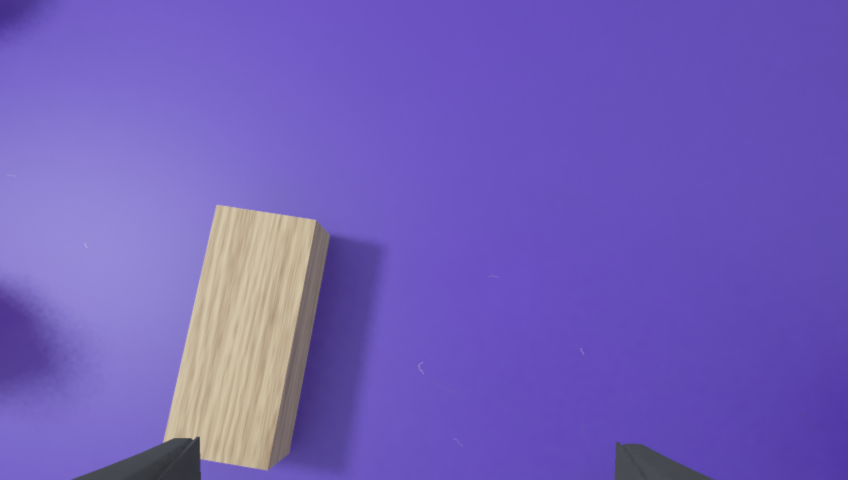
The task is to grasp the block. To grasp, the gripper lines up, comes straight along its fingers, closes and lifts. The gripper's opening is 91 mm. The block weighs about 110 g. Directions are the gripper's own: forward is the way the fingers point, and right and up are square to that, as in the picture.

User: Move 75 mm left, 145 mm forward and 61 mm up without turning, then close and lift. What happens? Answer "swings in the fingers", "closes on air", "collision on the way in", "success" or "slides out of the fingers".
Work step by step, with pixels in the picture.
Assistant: Open fingertips: (160, 189) and (357, 191)
Their height above the table: 28 mm
Way in: clear.
The fingers overlap it by 11 mm from their tips.
They meet a corner or a slope.
That's too steep for friction to hold.
Answer: slides out of the fingers
